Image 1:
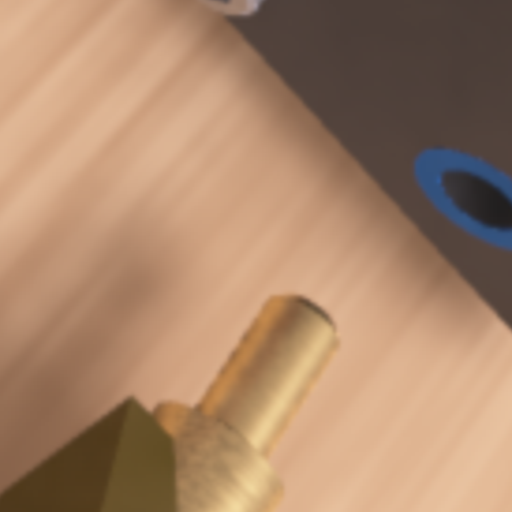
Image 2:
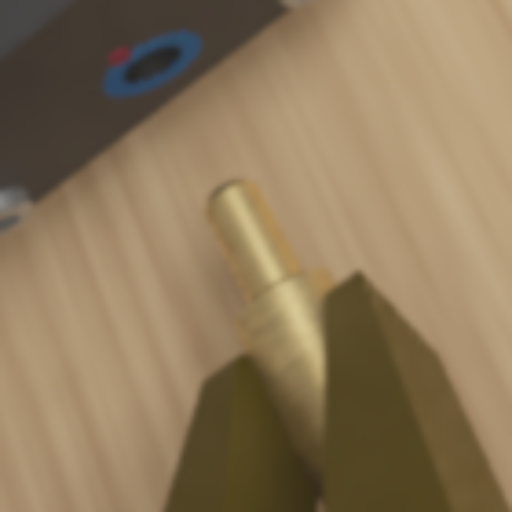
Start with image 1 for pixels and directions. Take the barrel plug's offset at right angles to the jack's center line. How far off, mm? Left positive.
5 mm
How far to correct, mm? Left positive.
-5 mm
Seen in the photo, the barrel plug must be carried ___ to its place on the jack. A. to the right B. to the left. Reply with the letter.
A
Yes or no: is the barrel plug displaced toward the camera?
No
